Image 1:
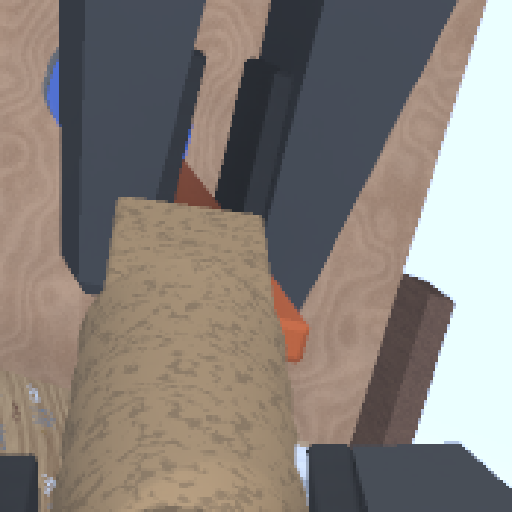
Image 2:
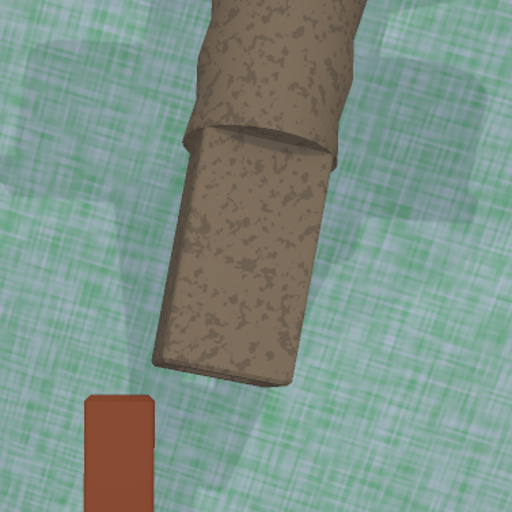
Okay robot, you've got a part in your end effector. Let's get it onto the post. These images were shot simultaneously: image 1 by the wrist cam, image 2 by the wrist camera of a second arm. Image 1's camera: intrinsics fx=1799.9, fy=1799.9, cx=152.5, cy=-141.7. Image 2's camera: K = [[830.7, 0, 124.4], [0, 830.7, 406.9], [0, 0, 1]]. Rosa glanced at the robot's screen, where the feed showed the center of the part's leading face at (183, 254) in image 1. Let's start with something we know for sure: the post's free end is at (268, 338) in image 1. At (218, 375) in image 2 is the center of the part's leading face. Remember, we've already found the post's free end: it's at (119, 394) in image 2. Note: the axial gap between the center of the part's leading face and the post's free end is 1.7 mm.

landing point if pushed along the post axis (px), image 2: (217, 398)
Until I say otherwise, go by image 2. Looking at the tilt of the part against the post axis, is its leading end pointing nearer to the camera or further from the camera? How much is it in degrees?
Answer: 5° nearer
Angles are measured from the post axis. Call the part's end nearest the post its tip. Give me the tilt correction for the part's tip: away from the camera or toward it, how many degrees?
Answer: Away from the camera, 5°
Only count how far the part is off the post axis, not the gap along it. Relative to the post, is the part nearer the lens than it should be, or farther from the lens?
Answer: Nearer
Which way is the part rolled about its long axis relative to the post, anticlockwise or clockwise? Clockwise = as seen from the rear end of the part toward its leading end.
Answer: anticlockwise
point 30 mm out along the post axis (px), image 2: (122, 23)
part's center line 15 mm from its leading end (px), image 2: (253, 183)
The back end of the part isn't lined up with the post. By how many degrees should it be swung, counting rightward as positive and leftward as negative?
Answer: -10°
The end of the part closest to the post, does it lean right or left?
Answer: It leans left.
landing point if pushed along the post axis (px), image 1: (179, 246)
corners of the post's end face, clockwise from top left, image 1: (238, 318), (304, 332), (297, 358), (231, 345)
